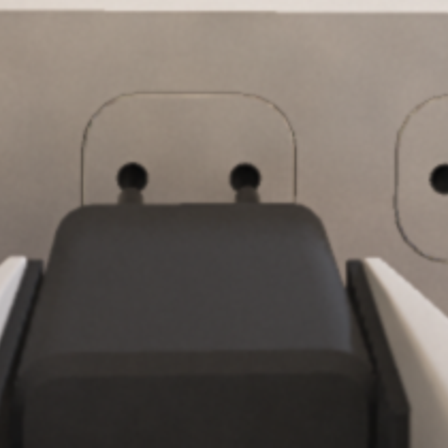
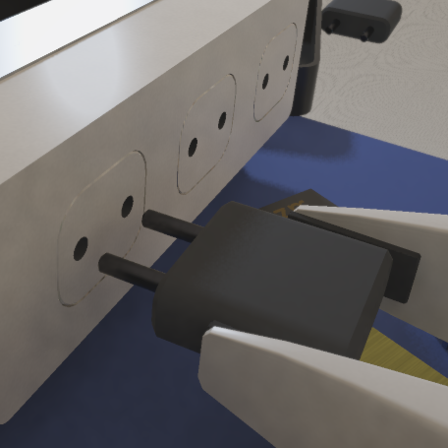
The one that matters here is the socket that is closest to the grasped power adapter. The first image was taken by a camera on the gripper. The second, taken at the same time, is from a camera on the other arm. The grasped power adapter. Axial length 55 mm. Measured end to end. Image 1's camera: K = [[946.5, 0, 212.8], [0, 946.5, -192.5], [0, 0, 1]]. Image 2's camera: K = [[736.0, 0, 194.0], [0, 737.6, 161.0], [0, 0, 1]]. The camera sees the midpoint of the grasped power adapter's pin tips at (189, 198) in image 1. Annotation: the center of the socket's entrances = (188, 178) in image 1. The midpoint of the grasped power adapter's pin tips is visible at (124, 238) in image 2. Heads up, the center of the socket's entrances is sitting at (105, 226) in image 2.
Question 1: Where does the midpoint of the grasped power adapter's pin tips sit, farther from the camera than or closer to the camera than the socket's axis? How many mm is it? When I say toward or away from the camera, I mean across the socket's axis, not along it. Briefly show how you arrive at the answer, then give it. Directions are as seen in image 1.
Image 1: tip at (189, 198), socket at (188, 178)
Image 2: tip at (124, 238), socket at (105, 226)
Let g be the gap along the axis, d the offset away from image 1's camera, and s the offset to the right in image 1
s ≈ 0.1 mm
In image 1 it looks 3.1 mm out along the axis: 0.39 g + 0.92 d = 3.1
In image 2 it looks 4.9 mm out along the axis: 0.9 g + 0.27 d + 0.33 s = 4.9
Solving: g = 5.0 mm, d = 1.2 mm
Final answer: Farther, 1.2 mm
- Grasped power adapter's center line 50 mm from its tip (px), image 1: (195, 396)
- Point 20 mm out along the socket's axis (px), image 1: (187, 235)
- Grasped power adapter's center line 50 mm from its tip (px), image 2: (344, 315)
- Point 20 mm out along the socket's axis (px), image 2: (185, 256)
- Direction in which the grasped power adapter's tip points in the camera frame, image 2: [-0.90, -0.27, 0.33]
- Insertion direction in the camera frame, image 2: [-0.89, -0.28, 0.35]
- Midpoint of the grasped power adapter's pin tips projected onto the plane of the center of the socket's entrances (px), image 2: (105, 231)
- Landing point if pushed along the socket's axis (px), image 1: (189, 185)

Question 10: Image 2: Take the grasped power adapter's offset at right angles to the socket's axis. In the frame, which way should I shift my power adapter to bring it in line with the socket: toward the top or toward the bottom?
top

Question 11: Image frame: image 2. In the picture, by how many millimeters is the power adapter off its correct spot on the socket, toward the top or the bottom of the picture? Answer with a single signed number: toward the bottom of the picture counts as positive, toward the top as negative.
+0.9 mm
